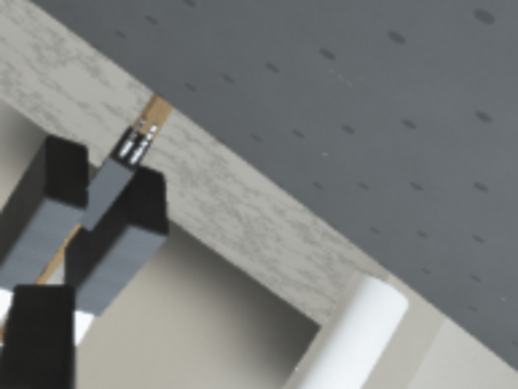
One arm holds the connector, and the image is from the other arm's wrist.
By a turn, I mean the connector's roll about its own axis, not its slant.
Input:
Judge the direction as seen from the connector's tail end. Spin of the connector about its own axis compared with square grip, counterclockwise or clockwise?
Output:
Counterclockwise

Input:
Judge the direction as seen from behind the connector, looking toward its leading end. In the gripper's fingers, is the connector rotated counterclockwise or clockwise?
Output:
Counterclockwise
